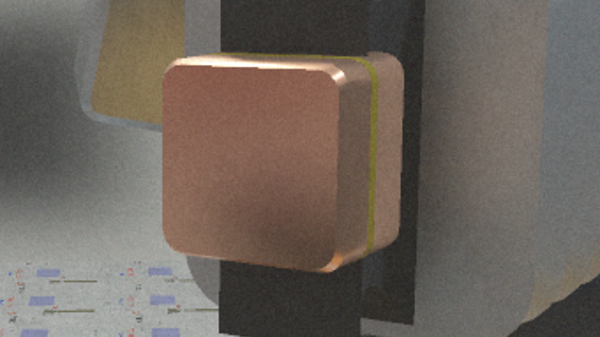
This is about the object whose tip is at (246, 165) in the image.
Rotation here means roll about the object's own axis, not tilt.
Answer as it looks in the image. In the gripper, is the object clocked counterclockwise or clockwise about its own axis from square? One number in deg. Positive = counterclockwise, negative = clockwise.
13.6
